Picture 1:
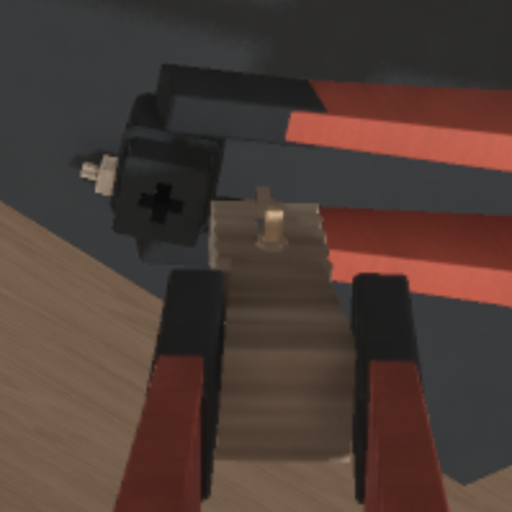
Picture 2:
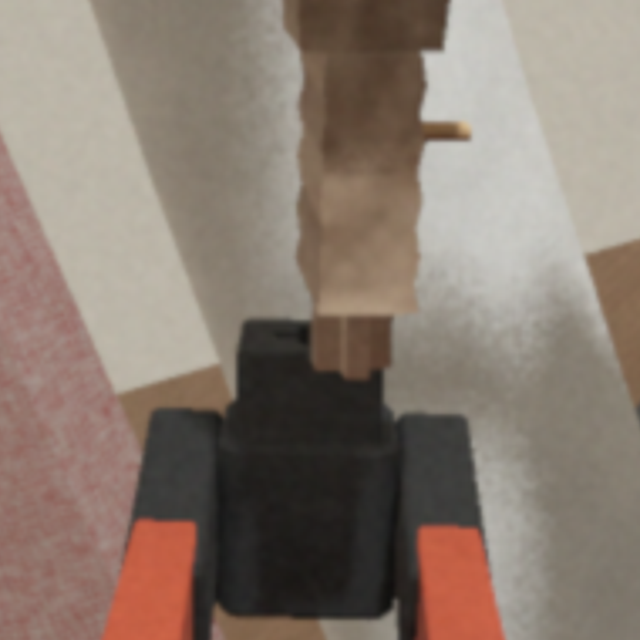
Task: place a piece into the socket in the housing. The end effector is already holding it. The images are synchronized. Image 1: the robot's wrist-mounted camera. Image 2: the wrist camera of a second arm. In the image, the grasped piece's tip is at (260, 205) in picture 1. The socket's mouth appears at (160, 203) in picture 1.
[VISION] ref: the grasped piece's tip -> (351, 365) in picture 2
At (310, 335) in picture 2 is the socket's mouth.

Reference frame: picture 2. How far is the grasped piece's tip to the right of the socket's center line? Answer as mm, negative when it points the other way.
4
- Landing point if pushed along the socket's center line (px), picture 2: (350, 379)
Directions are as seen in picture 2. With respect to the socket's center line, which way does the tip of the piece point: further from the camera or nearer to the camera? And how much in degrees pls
Further, 5.0 degrees
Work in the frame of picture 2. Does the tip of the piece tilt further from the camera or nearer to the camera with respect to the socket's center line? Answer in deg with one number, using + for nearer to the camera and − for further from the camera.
-5.0
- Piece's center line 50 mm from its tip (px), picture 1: (286, 400)
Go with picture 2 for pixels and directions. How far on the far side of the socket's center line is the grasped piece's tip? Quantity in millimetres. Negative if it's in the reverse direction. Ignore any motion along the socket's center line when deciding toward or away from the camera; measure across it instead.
-15
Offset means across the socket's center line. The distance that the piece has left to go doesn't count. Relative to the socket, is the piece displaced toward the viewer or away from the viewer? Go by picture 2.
Toward the viewer
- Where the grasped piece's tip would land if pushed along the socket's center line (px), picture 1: (260, 201)
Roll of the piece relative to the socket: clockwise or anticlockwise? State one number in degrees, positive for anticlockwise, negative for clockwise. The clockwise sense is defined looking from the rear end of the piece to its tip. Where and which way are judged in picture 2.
7.4
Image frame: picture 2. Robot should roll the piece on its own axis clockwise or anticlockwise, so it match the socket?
clockwise
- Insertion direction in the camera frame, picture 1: [-0.01, -0.32, 0.95]
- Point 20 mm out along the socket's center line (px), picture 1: (146, 266)
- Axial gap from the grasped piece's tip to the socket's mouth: 1 mm
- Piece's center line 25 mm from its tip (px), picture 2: (360, 66)
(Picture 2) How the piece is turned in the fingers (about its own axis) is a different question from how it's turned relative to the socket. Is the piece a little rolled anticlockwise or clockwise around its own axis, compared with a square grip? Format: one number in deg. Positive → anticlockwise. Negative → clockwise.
-3.1
